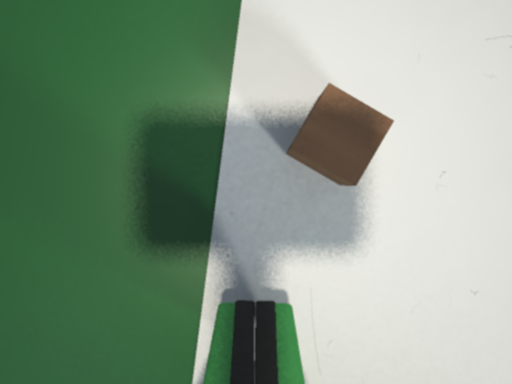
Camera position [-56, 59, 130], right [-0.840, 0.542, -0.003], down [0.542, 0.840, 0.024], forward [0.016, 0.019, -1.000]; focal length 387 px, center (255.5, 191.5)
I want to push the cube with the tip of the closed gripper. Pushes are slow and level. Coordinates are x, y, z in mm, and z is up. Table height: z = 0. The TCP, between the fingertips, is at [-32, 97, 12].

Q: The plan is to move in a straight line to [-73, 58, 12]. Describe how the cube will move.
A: It slides, and turns clockwise by about 20° (seen from above).
